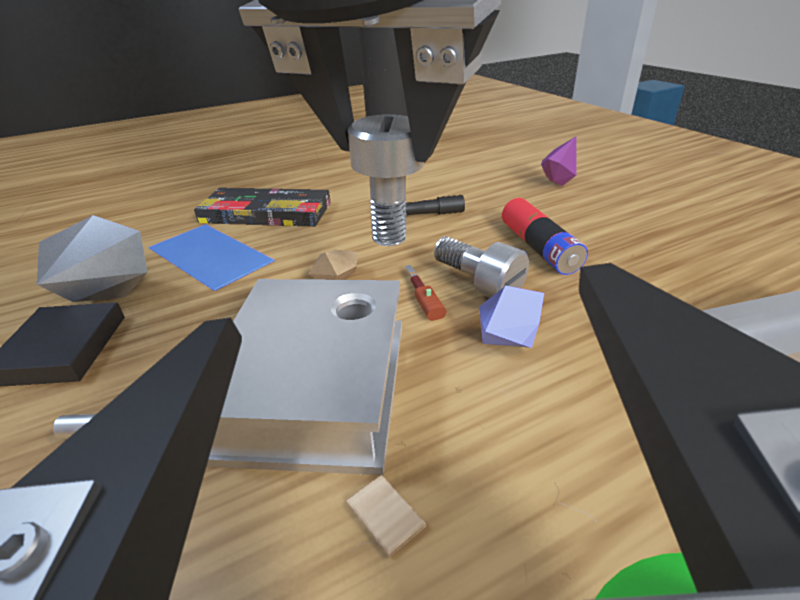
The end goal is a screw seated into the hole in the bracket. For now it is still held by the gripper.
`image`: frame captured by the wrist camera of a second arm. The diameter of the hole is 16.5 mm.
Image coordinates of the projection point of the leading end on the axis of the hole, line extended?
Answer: [348, 262]
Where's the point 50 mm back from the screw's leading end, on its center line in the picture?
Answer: [386, 127]
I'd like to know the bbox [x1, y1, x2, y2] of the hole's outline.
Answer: [335, 295, 371, 317]
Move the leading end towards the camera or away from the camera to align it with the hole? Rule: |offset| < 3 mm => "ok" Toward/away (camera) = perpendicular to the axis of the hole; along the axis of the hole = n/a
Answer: Towards
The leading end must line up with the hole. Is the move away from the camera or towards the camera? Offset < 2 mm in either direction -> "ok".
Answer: Towards
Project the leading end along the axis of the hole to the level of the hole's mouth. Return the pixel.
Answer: [391, 280]
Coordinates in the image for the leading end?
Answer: [389, 238]
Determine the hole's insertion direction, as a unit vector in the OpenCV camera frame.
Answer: [0.04, 0.81, 0.58]
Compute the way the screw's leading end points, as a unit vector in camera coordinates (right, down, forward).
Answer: [0.01, 0.80, 0.60]
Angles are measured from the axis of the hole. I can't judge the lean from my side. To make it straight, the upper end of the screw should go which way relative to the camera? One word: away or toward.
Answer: away
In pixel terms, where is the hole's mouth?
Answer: [353, 306]
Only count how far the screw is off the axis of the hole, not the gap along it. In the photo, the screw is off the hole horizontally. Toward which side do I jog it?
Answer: The left side
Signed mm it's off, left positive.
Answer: -19 mm
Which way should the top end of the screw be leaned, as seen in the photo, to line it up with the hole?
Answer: Left
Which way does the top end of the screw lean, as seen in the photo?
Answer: Right
